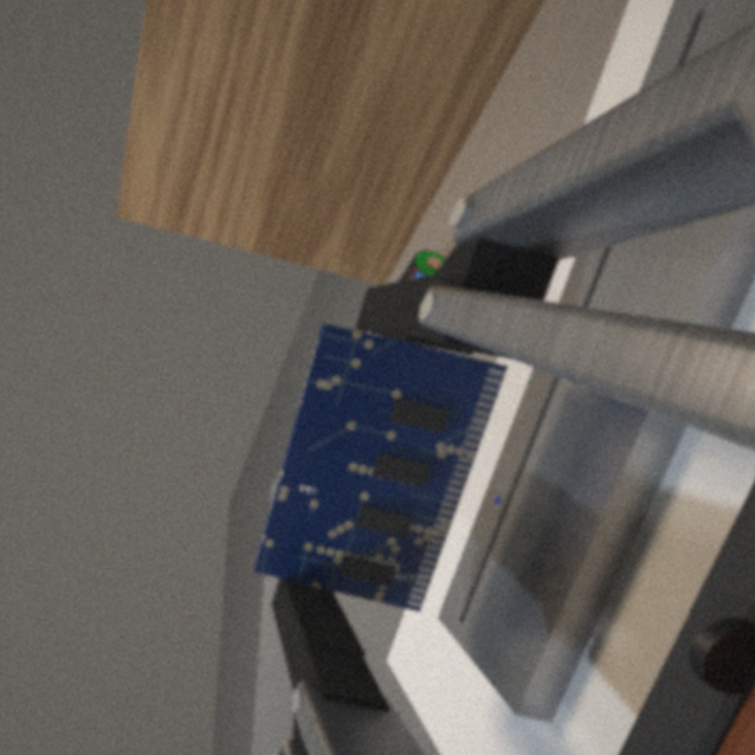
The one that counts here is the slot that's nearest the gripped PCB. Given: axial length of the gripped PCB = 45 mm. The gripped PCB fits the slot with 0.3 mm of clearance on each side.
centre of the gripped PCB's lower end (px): (461, 494)
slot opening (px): (506, 505)
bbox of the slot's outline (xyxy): [460, 379, 558, 620]
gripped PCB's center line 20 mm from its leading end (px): (382, 476)
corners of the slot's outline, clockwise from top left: (553, 379), (558, 380), (463, 620), (460, 616)
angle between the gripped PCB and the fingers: 94.8°
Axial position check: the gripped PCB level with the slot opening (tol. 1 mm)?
no
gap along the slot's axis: 12.1 mm
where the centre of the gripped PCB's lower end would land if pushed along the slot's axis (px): (506, 505)
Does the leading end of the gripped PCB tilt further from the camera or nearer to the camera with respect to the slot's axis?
nearer
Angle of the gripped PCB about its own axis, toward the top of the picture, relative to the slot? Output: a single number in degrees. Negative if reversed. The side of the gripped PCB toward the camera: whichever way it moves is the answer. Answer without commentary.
0.0
